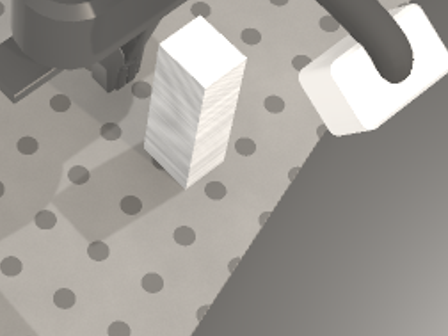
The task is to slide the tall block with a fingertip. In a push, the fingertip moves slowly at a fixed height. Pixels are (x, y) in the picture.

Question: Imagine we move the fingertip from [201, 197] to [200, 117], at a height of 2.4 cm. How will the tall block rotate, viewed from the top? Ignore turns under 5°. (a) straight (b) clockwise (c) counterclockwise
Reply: c
